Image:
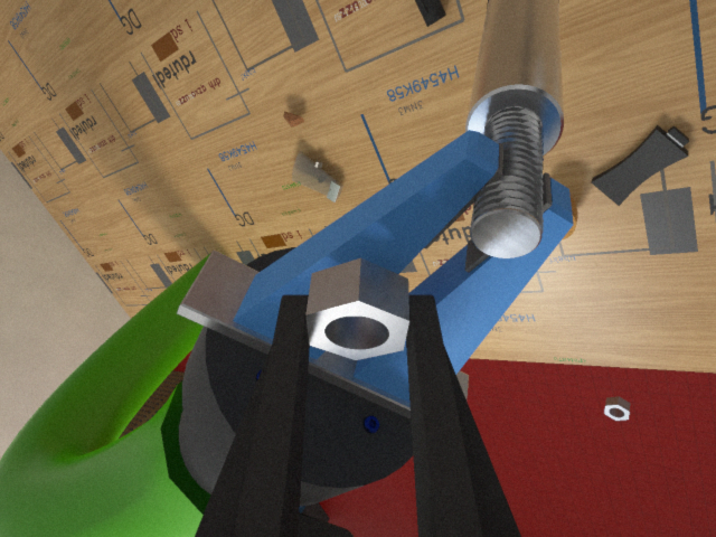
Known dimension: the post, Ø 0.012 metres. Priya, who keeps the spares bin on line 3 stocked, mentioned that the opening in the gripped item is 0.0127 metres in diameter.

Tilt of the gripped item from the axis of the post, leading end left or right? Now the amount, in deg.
left, 11°
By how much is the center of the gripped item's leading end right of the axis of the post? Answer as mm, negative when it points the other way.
-24
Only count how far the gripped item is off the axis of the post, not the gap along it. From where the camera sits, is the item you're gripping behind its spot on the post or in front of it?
Behind
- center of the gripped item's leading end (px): (359, 291)
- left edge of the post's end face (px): (470, 229)
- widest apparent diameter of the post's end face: 72 px
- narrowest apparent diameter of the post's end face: 48 px
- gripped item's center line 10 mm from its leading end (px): (356, 332)
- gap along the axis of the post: 2 mm
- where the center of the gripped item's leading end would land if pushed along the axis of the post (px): (361, 283)
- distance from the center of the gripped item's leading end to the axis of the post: 32 mm
